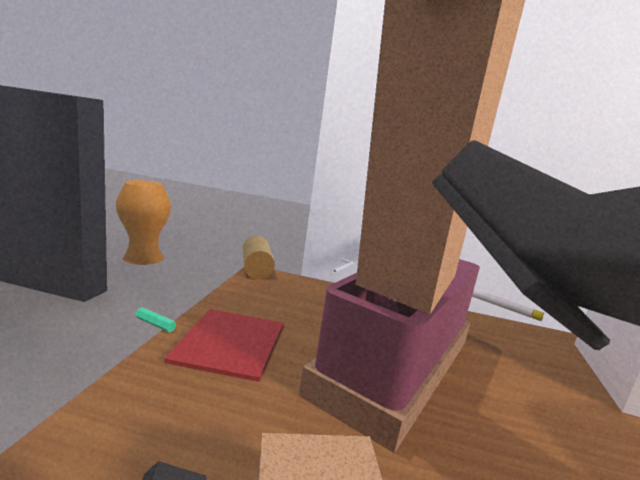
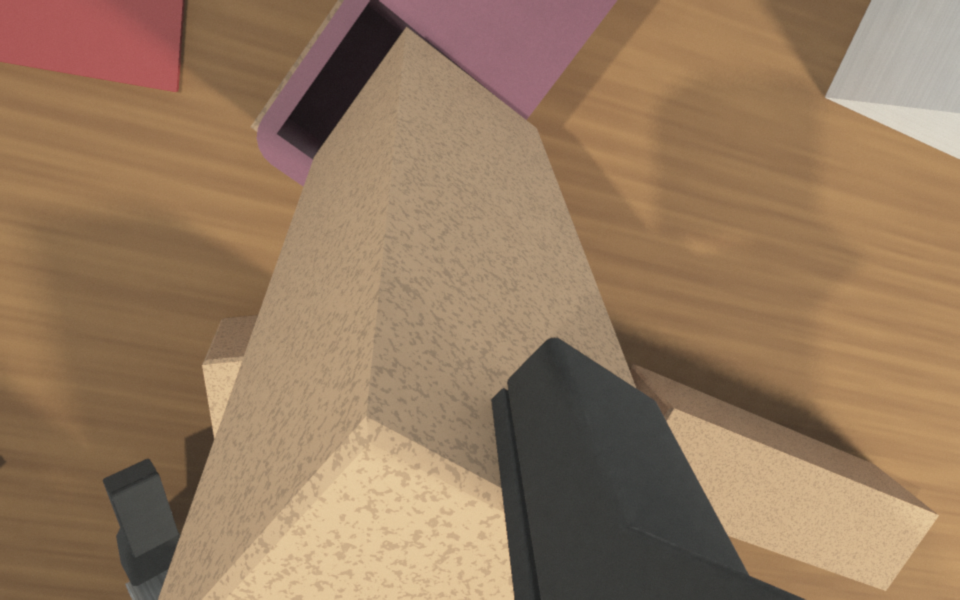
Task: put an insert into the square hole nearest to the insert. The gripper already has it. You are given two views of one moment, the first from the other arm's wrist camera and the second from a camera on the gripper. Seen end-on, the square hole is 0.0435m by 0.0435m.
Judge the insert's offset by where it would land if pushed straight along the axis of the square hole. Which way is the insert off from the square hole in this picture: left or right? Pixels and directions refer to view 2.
right
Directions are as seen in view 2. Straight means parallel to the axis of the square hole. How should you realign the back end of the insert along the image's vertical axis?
Tilt it up
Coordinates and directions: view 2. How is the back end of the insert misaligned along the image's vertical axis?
Tilted down
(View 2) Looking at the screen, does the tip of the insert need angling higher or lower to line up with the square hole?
Lower
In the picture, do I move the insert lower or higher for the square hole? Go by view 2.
Move it higher in the picture.
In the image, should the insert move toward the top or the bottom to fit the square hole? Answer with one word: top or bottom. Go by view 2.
top
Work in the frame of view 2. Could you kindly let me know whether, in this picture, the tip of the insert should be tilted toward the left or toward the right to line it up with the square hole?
The tip should be tilted toward the left.
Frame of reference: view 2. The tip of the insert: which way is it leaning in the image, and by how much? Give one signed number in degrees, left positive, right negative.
-6°
